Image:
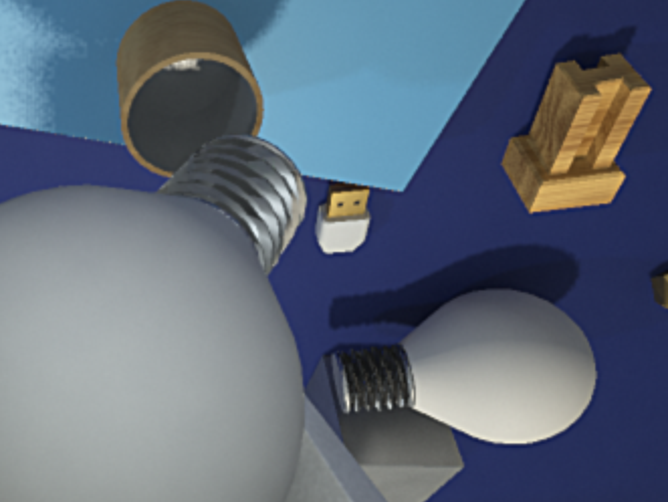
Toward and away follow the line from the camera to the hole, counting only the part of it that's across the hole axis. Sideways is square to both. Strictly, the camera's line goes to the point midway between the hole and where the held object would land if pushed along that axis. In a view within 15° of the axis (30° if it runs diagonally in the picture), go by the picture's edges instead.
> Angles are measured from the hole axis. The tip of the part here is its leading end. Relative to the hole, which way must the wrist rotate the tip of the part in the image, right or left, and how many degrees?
Left, 30 degrees

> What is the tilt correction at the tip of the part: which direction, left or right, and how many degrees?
Left, 30°

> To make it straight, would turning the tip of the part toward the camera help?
Yes

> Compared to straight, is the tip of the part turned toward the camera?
No

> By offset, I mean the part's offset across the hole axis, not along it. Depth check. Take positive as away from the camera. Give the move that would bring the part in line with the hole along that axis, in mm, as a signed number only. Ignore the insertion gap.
-11

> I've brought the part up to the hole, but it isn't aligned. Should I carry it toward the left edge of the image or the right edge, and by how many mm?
The left edge, 7 mm

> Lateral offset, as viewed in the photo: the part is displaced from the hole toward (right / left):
Right

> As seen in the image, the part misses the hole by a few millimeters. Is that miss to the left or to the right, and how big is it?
To the right, 7 mm
